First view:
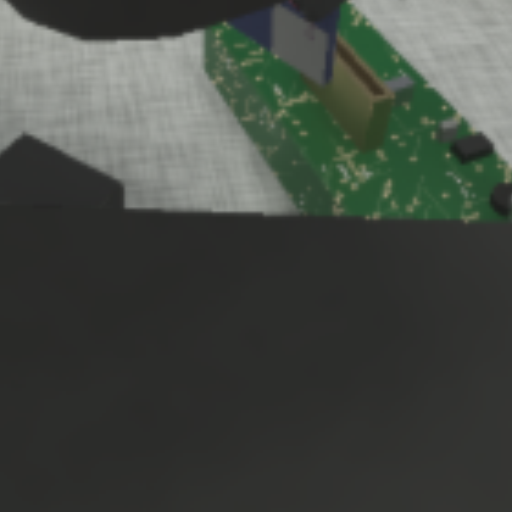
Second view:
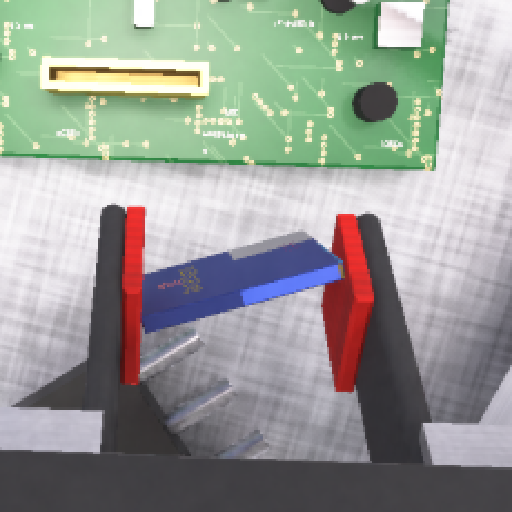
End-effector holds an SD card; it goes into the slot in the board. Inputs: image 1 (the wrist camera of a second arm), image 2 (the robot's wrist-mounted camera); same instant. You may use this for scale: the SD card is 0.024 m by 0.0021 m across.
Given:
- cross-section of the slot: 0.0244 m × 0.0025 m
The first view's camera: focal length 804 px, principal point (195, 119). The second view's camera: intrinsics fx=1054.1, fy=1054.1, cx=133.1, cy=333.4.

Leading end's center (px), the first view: (271, 48)
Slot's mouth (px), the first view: (348, 58)
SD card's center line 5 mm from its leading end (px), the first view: (273, 23)
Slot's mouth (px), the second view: (125, 75)
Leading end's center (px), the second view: (223, 259)
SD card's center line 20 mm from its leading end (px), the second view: (234, 281)
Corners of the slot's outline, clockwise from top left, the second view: (49, 65), (201, 70), (201, 86), (49, 81)
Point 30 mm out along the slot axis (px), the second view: (120, 59)
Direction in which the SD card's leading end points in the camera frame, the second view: [0.01, -0.21, 0.98]
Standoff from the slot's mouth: 21.3 mm
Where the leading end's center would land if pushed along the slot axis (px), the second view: (214, 246)
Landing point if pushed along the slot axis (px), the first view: (263, 143)

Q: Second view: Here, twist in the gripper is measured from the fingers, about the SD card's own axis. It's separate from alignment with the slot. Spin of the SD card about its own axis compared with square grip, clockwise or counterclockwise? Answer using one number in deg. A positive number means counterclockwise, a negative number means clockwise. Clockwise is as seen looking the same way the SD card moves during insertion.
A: 18

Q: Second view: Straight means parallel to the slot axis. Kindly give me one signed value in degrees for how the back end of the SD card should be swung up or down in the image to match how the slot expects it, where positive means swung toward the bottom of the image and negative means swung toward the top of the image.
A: -2°

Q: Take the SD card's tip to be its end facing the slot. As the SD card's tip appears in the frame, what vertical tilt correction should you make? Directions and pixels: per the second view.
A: Tip tilted down

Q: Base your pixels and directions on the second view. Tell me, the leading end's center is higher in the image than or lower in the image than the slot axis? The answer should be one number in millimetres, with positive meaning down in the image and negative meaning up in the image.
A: 27.4

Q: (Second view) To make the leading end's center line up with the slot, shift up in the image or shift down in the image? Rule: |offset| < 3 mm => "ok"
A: Up

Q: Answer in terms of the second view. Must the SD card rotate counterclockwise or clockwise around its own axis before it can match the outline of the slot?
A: Clockwise

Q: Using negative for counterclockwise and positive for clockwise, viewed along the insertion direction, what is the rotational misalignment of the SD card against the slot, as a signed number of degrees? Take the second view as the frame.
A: -18°
